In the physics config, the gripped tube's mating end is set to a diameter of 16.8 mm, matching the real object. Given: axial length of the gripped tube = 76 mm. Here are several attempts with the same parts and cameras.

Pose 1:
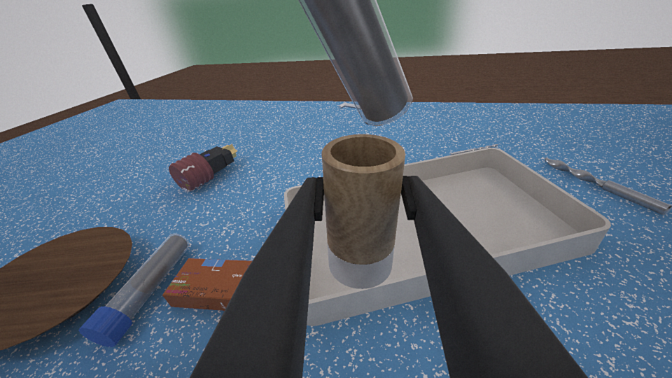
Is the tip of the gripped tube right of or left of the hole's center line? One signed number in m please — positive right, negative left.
0.007
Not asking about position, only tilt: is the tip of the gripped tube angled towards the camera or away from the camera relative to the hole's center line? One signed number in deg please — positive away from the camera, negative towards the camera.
13
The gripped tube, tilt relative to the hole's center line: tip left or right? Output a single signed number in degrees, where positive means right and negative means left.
25
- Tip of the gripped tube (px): (387, 110)

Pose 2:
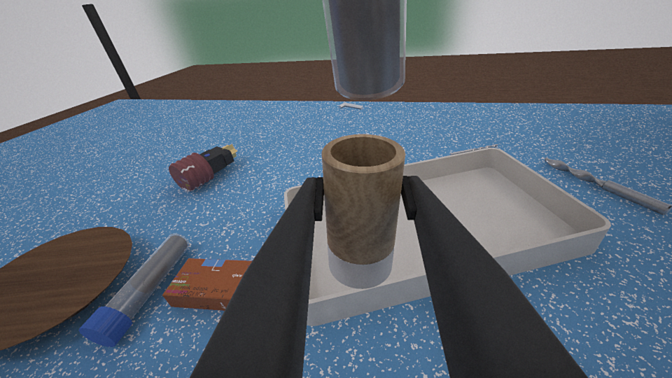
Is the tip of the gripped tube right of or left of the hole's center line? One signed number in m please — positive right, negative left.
0.001
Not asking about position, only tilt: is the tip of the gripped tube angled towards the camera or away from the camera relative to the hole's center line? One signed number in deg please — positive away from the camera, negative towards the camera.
9
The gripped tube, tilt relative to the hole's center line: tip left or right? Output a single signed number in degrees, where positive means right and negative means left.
6
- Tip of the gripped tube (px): (369, 86)

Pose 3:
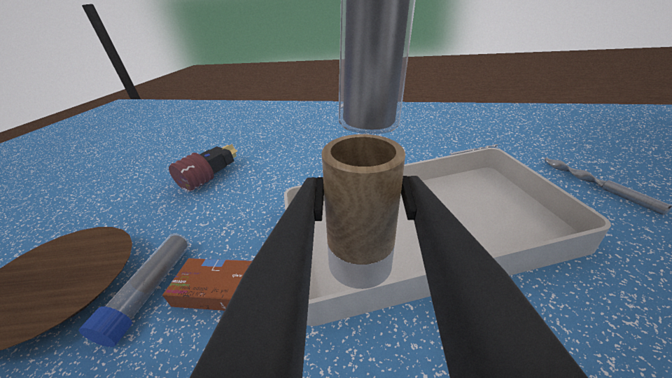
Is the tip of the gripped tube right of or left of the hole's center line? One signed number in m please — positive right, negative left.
0.001
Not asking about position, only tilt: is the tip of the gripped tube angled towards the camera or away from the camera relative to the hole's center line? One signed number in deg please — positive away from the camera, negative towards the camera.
-5
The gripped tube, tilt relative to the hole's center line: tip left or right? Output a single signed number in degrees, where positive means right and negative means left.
-2
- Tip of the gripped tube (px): (368, 125)

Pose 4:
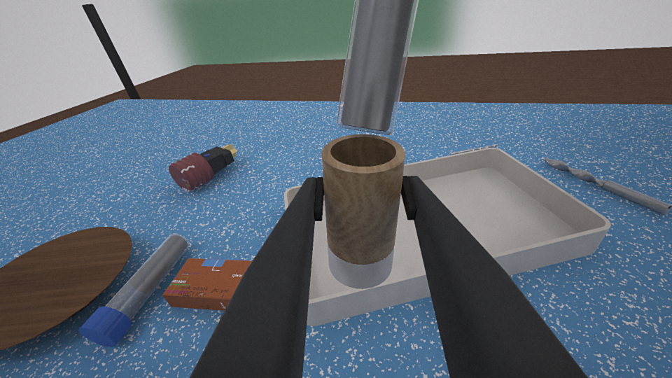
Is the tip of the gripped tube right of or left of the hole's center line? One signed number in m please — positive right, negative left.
0.000
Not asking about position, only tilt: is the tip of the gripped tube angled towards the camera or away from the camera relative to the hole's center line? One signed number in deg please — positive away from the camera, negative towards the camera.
-22
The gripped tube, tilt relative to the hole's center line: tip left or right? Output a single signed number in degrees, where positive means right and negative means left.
-8
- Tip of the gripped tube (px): (363, 131)

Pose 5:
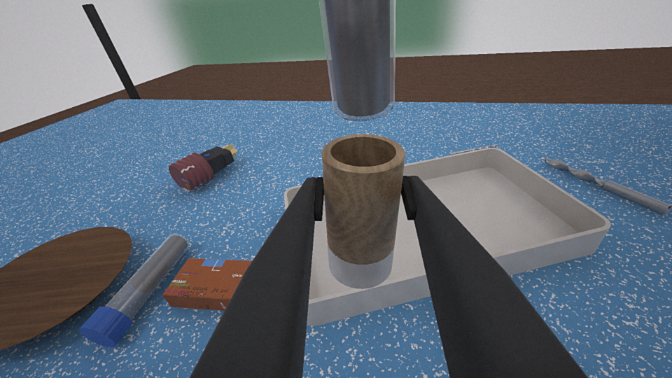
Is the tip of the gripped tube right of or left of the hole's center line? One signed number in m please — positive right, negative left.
0.000
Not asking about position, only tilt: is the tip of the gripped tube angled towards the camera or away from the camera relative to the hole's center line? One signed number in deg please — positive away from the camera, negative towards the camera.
6
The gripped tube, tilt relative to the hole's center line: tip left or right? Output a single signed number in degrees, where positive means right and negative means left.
5
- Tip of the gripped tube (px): (363, 108)

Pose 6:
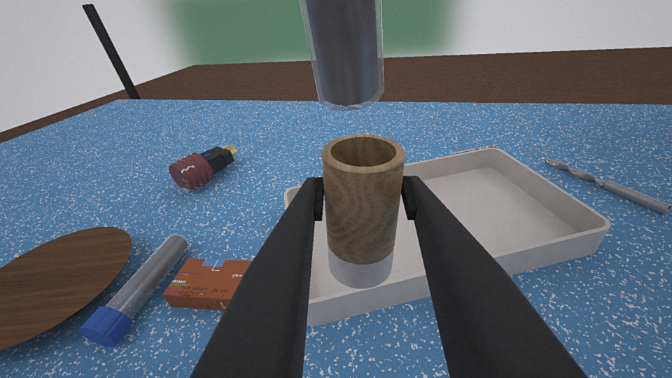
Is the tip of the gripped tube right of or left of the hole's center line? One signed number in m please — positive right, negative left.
-0.003
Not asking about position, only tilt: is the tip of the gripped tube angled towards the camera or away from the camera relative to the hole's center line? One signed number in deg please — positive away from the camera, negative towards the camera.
9
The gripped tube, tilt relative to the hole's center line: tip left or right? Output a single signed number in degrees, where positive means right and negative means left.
6
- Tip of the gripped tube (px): (351, 96)

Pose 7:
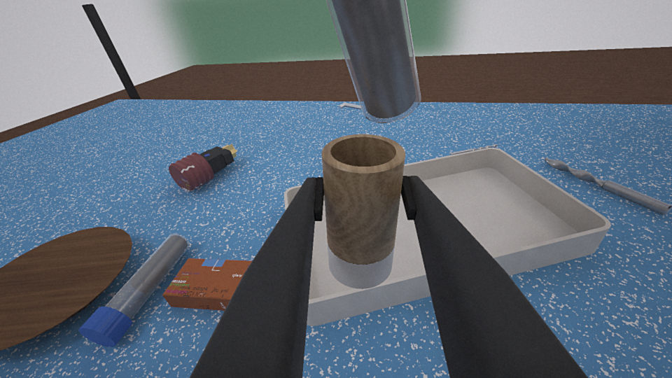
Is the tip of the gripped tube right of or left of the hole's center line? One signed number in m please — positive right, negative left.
0.008
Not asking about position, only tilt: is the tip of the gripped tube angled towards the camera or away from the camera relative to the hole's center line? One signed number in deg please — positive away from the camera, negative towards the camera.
14
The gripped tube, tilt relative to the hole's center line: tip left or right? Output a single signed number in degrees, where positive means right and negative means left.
16
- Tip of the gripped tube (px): (391, 107)

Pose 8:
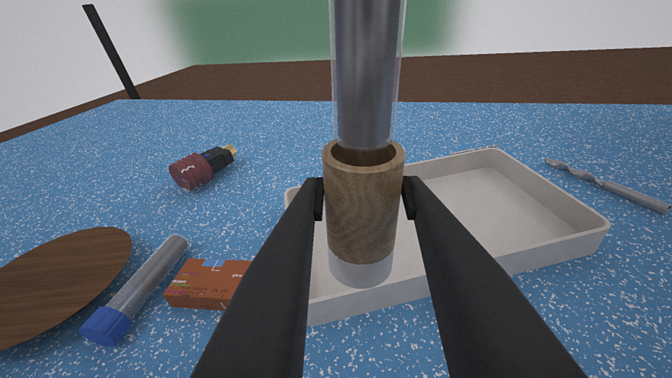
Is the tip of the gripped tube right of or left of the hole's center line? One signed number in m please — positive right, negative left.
0.000
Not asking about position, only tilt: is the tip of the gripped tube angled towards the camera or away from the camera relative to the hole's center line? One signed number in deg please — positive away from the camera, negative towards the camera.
0
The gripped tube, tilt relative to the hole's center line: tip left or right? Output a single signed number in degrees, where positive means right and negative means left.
0
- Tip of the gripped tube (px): (363, 139)
